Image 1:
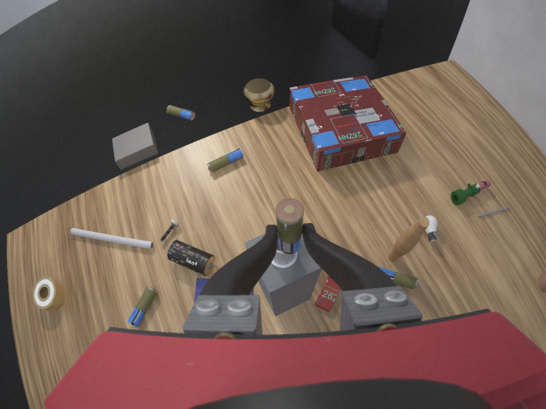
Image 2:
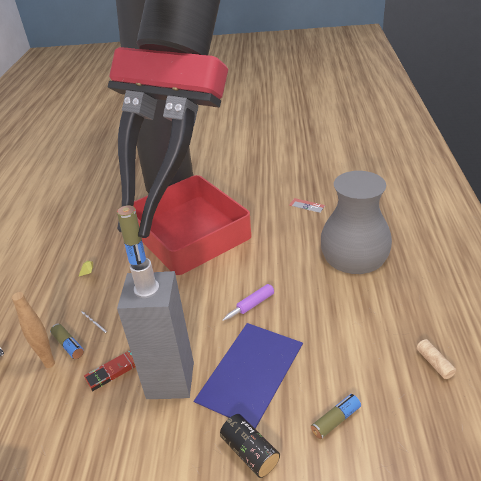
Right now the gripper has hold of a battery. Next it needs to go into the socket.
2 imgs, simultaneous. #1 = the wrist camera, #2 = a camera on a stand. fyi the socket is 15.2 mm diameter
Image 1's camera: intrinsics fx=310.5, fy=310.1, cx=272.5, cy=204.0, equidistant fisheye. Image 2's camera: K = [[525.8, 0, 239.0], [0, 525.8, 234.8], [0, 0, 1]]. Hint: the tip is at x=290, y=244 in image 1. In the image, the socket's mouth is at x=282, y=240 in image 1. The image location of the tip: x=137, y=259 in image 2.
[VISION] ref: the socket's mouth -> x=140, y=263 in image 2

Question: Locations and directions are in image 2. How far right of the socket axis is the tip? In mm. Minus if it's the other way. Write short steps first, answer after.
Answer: Tip at x=137, y=259, socket at x=140, y=263
Gap along the axis ≈ 0.6 mm
Pushed straight in, it lands at x=137, y=260
Its miss has a component of 1.7 px left
Scale that way ≈ 1.23 px/mm
Offset = 1.7 / 1.23 = 1.4 mm
Answer: -1.4

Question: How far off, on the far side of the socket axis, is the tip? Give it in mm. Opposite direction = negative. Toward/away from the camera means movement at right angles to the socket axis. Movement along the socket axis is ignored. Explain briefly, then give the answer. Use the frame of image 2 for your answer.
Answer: Image 2: tip at x=137, y=259, socket at x=140, y=263
Image 1: tip at x=290, y=244, socket at x=282, y=240
Let g be the gap along the axis, d the offset away from image 2's camera, and s the offset to the right in image 2
s ≈ -1.4 mm
In image 2 it looks 4.0 mm out along the axis: 0.77 g + 0.63 d = 4.0
In image 1 it looks -2.6 mm out along the axis: 0.37 g - 0.67 d - 0.64 s = -2.6
Solving: g = 0.6 mm, d = 5.6 mm
Answer: 5.6
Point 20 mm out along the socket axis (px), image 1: x=282, y=227
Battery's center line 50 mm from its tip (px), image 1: x=289, y=210
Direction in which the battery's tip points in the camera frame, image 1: [0.06, 0.45, 0.89]
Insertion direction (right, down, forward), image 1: [0.04, 0.47, 0.88]
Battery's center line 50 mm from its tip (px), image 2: x=126, y=210
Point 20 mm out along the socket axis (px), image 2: x=135, y=245
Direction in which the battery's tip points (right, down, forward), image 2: [0.06, 0.79, 0.61]
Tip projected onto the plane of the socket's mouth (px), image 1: x=290, y=244

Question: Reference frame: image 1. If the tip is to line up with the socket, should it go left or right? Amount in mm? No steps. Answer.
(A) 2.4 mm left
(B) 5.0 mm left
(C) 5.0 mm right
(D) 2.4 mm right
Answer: B
